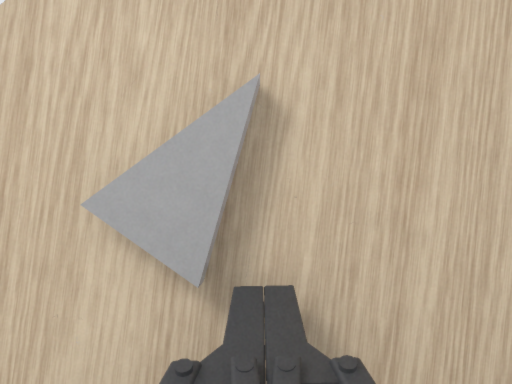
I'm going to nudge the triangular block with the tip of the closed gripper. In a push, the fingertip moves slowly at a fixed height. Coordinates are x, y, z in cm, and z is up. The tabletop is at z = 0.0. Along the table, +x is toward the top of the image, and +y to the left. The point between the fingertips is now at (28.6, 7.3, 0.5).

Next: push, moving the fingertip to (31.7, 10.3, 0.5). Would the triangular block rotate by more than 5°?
Yes

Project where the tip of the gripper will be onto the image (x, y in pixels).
(168, 212)
